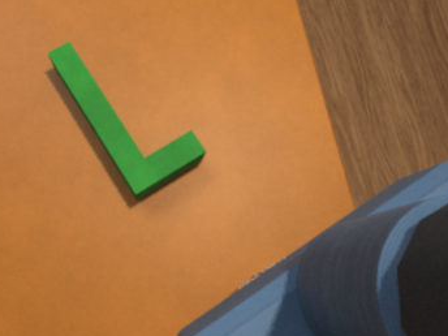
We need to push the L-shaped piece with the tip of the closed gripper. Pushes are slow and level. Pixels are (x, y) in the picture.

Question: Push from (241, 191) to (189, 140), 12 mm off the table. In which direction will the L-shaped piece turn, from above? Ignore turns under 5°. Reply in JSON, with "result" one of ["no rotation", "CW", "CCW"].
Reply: {"result": "CCW"}
